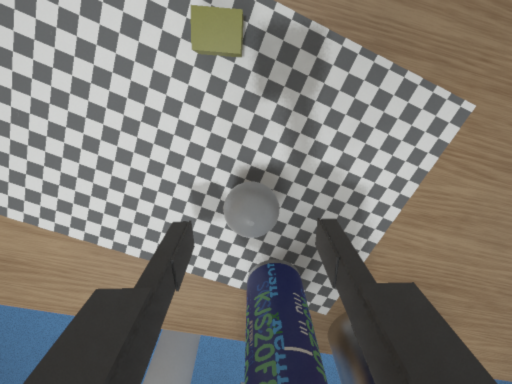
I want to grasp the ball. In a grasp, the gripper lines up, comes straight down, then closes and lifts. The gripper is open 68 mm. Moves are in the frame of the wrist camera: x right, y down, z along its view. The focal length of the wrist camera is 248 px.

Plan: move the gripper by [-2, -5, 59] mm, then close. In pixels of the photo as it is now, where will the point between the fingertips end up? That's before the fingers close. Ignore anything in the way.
[253, 214]

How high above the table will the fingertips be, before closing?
16 mm

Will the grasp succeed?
Yes
